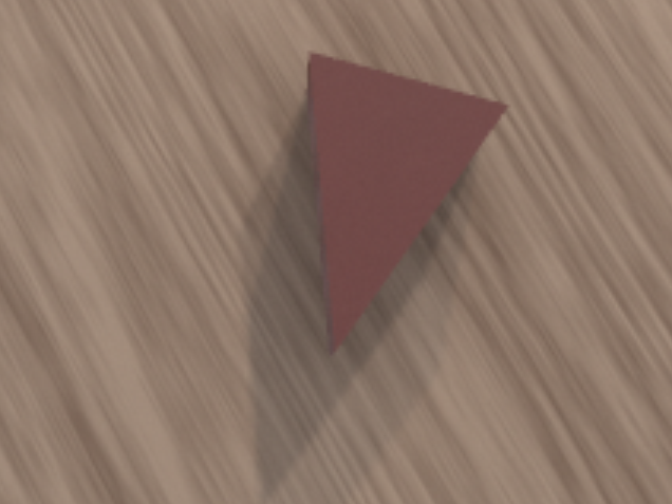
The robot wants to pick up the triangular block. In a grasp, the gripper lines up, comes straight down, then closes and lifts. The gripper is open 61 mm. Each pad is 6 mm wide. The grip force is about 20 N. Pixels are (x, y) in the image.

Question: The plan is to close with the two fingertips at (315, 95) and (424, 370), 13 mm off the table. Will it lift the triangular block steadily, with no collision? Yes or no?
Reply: No
